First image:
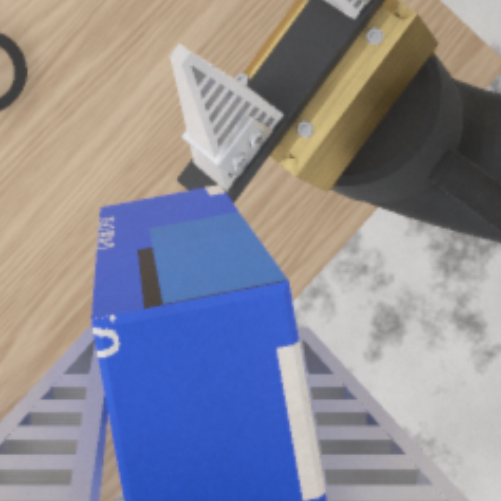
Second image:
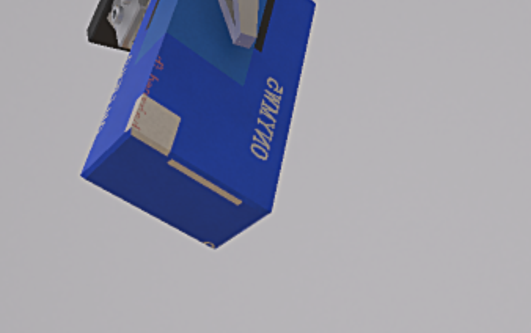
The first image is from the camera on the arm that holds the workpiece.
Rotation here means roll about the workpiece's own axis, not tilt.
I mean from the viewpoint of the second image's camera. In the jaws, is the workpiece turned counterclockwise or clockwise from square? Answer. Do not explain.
clockwise

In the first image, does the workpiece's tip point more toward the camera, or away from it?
away

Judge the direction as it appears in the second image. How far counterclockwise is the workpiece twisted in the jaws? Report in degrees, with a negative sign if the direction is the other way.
-9.9

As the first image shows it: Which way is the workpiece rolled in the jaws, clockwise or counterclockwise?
counterclockwise
